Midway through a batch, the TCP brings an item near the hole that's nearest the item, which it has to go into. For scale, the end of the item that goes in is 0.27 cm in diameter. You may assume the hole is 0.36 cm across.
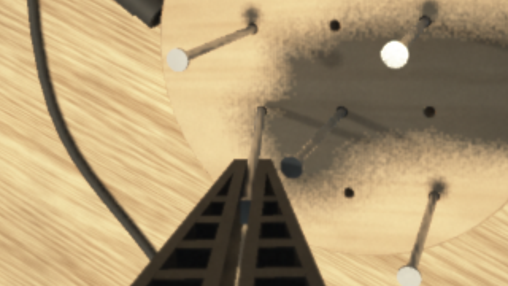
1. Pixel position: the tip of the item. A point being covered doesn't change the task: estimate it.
(261, 107)
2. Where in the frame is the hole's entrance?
(261, 111)
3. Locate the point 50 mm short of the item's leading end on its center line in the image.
(252, 172)
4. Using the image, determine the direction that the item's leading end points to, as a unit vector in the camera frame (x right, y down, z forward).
[-0.07, -0.25, 0.97]
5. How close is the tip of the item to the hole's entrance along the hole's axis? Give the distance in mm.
2.4 mm
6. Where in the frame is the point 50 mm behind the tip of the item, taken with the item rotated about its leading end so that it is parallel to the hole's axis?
(181, 166)
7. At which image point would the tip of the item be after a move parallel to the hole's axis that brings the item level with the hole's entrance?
(264, 105)
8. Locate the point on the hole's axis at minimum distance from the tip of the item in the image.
(258, 113)
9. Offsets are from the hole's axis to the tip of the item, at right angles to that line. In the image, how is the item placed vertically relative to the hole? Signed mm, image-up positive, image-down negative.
+2.2 mm
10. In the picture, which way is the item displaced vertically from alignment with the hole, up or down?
Up
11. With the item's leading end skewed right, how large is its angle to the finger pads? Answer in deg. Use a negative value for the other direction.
0.0
